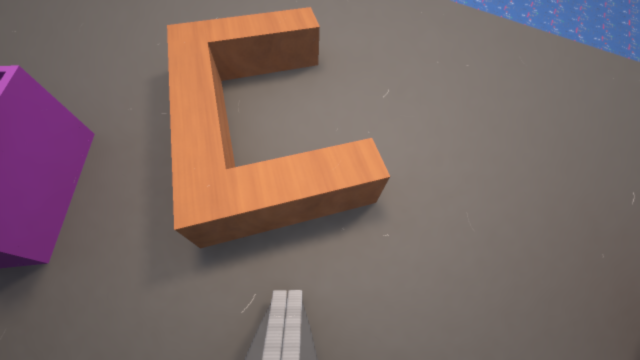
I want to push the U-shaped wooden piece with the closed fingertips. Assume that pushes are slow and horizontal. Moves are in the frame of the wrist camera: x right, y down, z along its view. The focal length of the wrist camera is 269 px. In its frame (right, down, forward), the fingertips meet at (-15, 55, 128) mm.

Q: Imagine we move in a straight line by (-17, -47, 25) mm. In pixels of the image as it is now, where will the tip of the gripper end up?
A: (263, 193)

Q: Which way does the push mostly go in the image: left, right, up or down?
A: up

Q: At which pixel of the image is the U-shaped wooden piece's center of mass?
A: (244, 111)

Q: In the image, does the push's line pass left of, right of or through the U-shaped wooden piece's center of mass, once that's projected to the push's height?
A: Through it

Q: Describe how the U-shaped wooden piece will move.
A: It slides along with almost no turn.
